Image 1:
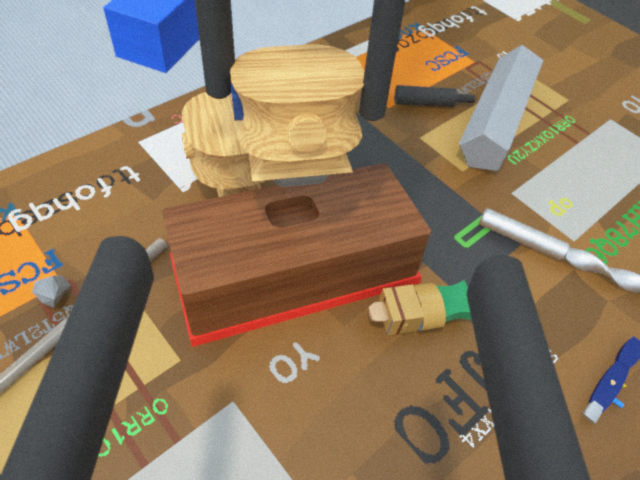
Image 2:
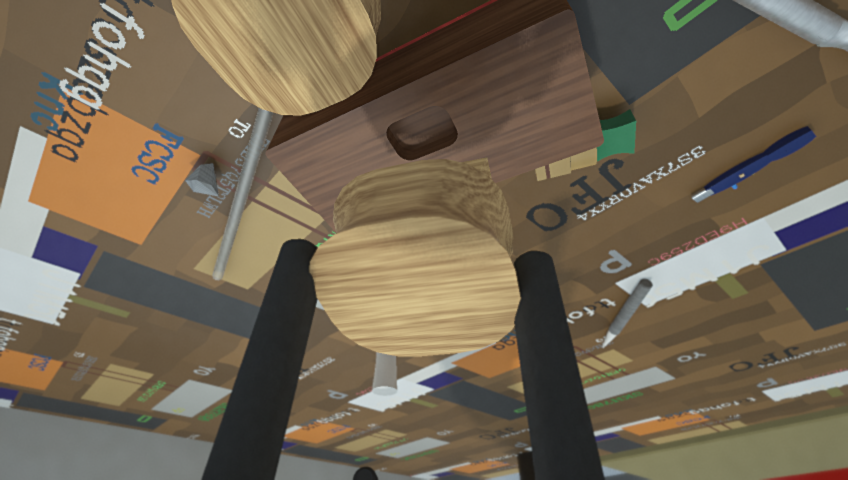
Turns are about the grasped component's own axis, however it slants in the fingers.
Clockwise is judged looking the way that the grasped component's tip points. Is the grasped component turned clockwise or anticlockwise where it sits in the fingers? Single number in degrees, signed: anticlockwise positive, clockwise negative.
18
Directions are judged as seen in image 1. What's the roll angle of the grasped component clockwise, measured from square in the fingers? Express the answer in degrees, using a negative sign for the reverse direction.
-18
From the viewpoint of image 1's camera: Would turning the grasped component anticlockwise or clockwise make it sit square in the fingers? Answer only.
Clockwise
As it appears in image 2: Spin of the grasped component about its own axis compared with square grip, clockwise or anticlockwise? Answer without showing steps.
Anticlockwise
